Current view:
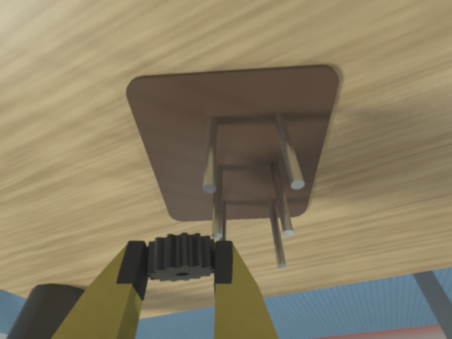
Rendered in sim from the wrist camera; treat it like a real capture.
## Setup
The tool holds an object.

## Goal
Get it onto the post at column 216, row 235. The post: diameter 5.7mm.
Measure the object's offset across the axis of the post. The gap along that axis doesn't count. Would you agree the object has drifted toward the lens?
No
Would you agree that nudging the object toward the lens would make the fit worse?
No
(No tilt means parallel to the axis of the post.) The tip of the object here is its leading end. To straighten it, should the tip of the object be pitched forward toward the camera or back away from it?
The tip should be pitched back away from the camera.
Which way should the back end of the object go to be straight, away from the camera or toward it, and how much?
Toward the camera, 12 degrees.
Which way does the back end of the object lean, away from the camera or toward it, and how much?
Away from the camera, 12 degrees.
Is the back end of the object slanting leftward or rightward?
It slants rightward.
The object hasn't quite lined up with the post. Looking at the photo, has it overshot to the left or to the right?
It has overshot to the left.
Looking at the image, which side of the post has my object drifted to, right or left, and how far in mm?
Left, 17.9 mm
